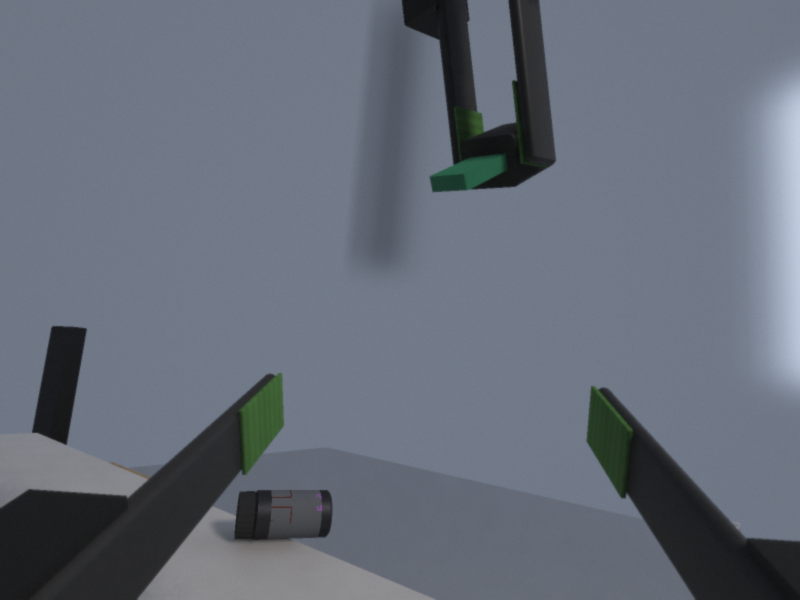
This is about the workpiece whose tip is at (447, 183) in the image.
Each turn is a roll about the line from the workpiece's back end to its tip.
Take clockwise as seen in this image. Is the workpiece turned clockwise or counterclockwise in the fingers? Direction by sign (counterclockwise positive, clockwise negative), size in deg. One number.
-10
